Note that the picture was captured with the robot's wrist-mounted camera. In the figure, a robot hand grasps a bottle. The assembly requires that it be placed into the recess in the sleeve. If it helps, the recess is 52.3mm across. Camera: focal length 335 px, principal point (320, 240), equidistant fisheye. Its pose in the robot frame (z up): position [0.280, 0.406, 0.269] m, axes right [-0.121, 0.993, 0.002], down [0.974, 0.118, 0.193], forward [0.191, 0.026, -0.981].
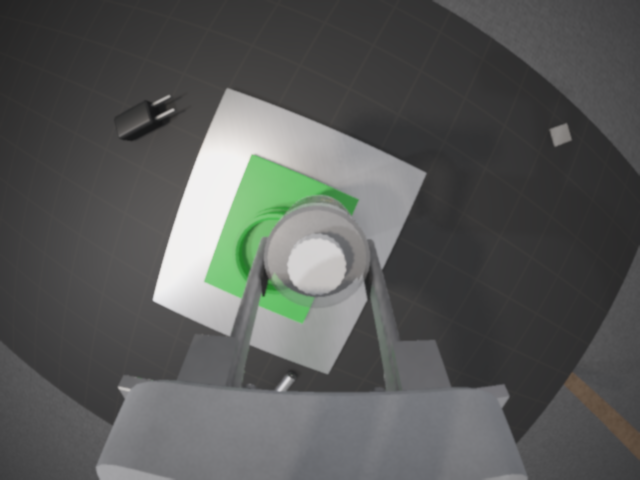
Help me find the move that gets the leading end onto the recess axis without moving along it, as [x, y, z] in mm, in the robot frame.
[23.1, -28.3, 0.0]
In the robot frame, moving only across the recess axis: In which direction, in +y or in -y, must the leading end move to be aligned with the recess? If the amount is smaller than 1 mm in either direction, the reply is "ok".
-y
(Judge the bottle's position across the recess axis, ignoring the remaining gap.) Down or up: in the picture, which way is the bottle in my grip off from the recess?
up
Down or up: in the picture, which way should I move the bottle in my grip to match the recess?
down
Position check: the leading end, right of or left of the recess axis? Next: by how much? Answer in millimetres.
30.9 mm right
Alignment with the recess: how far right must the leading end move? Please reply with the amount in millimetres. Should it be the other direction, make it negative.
-30.9
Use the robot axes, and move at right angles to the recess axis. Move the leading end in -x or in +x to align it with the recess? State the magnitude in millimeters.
23.1 mm +x
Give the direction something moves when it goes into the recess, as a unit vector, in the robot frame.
[0.00, 0.00, -1.00]
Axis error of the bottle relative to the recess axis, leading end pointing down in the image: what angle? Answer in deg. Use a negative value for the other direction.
0
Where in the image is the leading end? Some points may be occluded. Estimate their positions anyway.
(317, 229)
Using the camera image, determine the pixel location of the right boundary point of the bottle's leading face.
(349, 229)
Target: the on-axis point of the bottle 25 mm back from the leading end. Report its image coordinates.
(317, 236)
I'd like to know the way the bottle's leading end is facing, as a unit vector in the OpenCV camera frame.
[0.00, -0.19, 0.98]
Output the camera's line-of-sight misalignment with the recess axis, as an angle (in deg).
16
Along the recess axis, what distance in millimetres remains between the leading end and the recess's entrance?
Unclear from this far: probably 0 to 15 mm. A closer look would help.
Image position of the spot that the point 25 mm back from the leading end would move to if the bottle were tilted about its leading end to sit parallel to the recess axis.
(317, 236)
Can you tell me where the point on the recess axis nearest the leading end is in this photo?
(273, 256)
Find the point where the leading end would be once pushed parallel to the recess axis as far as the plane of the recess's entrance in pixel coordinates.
(317, 229)
